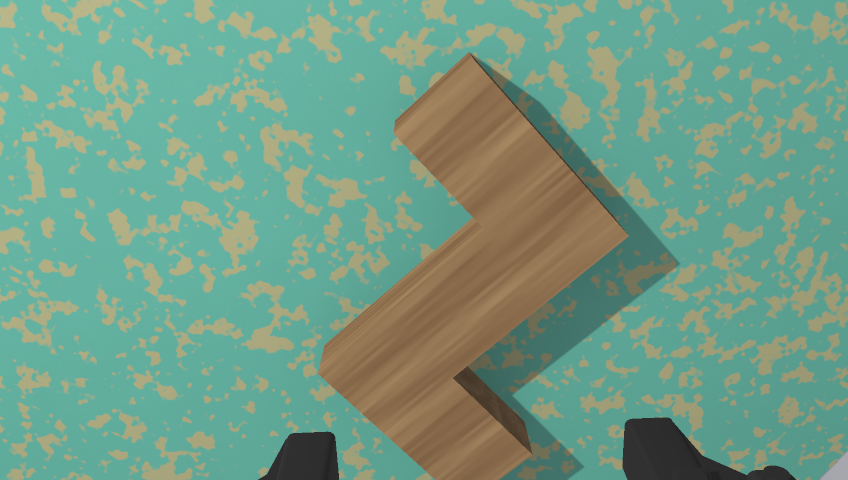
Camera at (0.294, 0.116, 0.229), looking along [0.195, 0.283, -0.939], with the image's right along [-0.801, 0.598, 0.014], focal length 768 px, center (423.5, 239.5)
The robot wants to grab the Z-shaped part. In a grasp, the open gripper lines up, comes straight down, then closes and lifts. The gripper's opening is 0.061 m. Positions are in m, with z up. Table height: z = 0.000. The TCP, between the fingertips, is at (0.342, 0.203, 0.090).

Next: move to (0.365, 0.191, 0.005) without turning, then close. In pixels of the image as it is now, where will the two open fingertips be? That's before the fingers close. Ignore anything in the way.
(279, 306) and (470, 297)

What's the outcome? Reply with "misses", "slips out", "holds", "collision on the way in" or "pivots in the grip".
collision on the way in

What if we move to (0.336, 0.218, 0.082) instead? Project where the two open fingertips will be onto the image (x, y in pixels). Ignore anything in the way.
(399, 463) and (666, 451)

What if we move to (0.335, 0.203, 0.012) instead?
(376, 291) and (574, 282)

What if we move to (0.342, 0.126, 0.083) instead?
(88, 170) and (402, 156)

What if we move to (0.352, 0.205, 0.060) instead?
(321, 408) and (561, 398)
